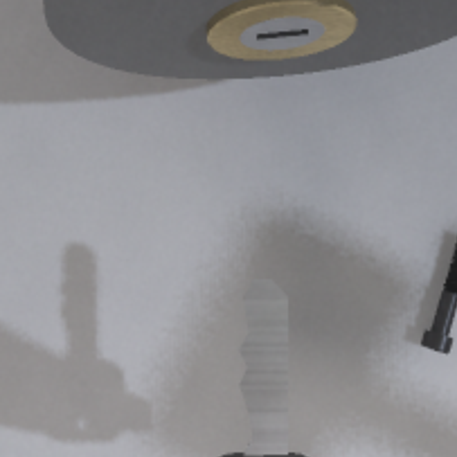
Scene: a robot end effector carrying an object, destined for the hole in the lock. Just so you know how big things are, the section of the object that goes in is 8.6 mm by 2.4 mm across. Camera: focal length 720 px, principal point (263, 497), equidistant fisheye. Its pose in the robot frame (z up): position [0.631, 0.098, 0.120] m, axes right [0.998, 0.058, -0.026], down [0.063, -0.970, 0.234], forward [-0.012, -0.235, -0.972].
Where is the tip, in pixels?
(262, 279)
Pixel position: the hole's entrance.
(282, 34)
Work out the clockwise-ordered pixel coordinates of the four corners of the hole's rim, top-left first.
(256, 34), (308, 28), (307, 34), (257, 39)
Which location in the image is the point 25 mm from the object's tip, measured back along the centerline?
(262, 427)
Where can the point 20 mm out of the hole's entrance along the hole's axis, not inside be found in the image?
(297, 139)
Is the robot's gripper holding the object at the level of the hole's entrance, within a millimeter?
no
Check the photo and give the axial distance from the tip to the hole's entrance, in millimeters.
43.2 mm
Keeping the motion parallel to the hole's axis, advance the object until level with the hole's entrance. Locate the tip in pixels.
(231, 40)
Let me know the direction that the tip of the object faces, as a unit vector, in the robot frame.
[-0.06, 1.00, 0.00]
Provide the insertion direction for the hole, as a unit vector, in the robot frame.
[-0.18, 0.98, 0.00]
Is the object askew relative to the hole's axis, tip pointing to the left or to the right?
right
